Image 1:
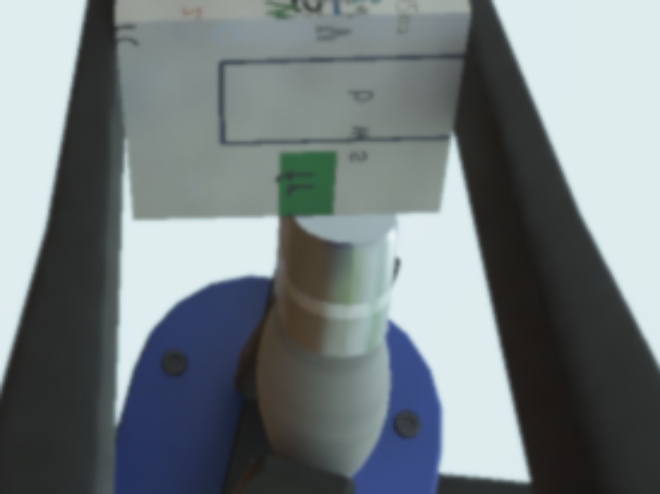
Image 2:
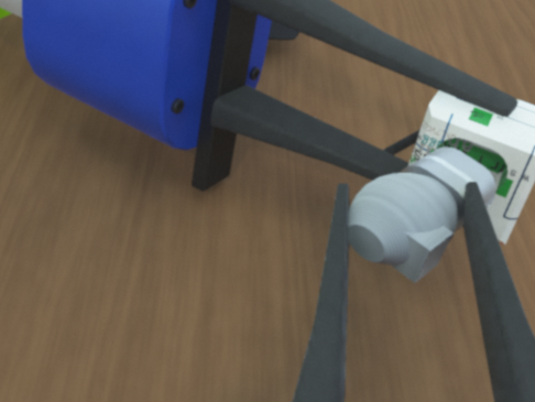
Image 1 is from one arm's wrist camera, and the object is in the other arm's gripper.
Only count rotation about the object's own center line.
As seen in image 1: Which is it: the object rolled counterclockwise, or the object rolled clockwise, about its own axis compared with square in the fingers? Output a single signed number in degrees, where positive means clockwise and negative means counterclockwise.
-21
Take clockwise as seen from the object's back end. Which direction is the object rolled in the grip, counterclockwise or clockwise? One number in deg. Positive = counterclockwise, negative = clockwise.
-21
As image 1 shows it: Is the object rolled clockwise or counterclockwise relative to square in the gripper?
Counterclockwise
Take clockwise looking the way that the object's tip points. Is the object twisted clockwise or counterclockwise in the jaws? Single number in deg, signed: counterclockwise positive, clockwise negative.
-21
